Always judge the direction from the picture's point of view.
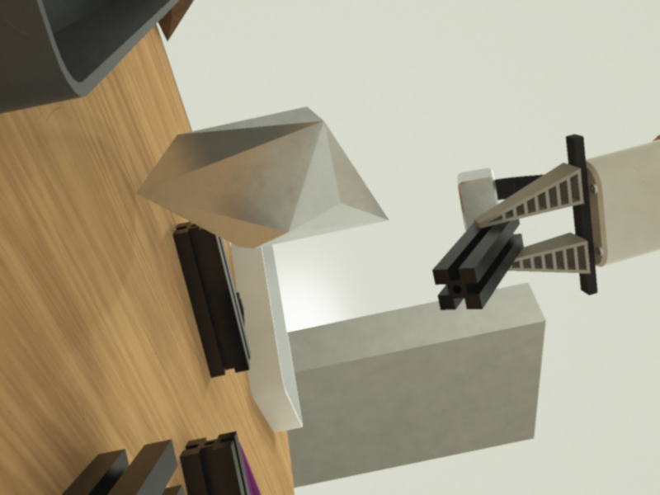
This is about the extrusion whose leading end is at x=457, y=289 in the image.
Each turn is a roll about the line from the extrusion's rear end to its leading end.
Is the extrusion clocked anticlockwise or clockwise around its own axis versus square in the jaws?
Anticlockwise
